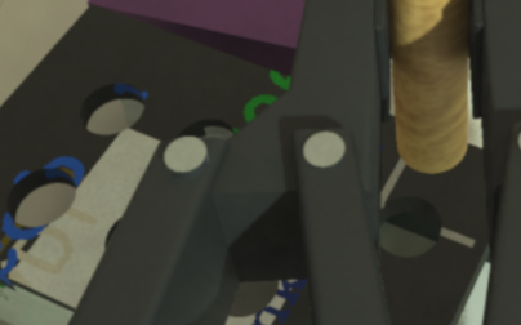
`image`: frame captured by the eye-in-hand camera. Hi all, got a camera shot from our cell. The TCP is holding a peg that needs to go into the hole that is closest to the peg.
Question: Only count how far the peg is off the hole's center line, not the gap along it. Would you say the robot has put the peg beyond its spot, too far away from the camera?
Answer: No
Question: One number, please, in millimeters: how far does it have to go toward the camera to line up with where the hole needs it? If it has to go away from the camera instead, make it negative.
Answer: -5 mm
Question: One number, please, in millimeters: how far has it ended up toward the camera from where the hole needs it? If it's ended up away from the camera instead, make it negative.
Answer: +5 mm
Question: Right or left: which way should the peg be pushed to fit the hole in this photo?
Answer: It should be pushed to the left.
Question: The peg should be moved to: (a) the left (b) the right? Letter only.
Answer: a
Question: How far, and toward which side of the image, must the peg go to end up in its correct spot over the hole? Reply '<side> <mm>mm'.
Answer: left 5mm
